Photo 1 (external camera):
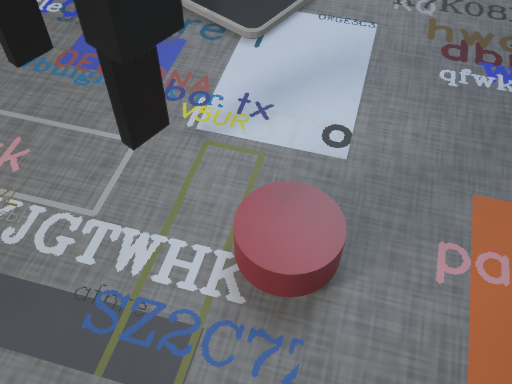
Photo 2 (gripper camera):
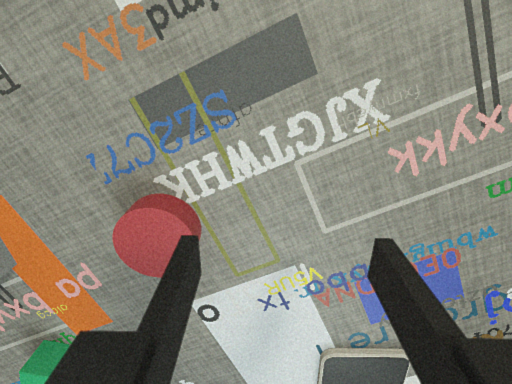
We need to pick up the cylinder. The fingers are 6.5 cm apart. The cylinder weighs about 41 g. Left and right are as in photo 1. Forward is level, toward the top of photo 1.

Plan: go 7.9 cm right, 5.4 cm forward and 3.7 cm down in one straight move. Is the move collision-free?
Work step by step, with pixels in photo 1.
Path of the gripper's tip: [85, 94] to [277, 79]
Height above the table: 8.2 cm to 4.5 cm
Nothing is in the way.
Answer: Yes
